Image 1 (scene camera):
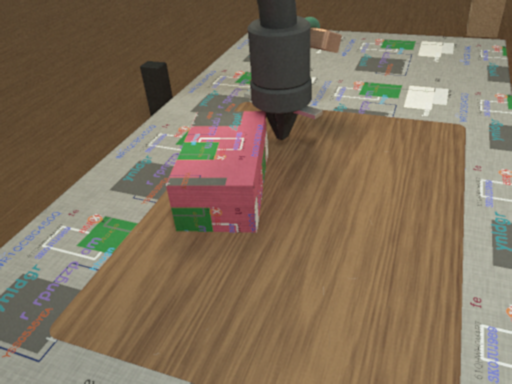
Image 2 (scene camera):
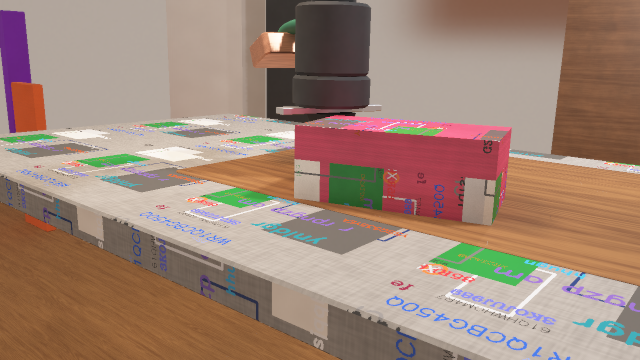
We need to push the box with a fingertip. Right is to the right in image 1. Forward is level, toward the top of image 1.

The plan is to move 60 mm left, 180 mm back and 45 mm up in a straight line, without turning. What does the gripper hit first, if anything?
The box
